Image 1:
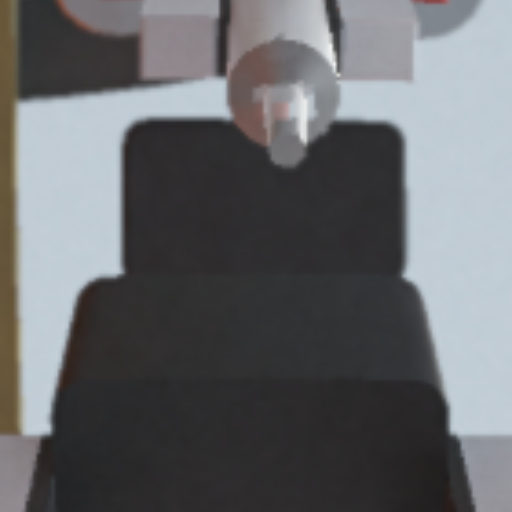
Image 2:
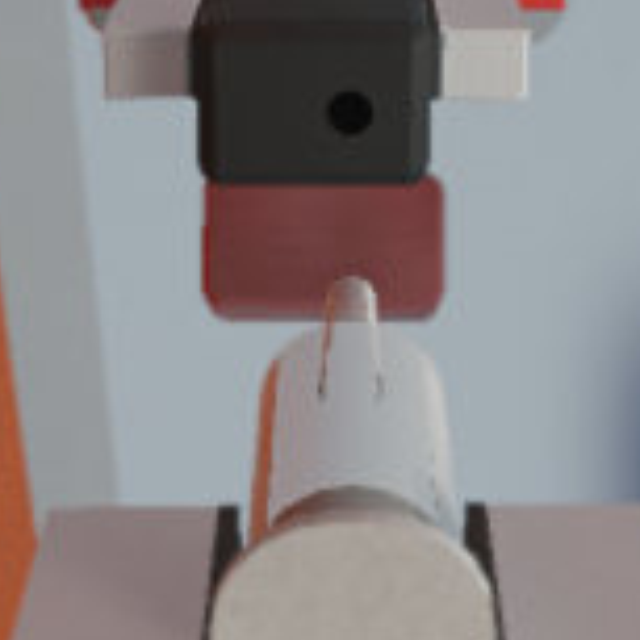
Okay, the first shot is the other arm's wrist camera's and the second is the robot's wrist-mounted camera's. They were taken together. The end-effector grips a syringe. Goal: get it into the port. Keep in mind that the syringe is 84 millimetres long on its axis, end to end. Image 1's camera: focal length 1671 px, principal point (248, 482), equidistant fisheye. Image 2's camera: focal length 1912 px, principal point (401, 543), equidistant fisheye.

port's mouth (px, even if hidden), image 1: (301, 374)
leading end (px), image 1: (287, 150)
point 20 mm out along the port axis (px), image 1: (295, 281)
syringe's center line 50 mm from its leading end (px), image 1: (279, 41)
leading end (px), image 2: (350, 297)
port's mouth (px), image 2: (349, 113)
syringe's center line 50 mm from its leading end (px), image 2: (352, 578)
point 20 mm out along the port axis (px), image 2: (349, 164)
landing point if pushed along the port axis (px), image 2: (349, 113)
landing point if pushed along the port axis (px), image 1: (301, 373)
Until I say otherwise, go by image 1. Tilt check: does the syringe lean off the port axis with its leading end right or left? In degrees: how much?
0 degrees
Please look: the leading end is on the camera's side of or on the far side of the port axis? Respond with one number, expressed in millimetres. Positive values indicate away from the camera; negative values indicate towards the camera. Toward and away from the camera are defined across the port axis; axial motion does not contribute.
0.0
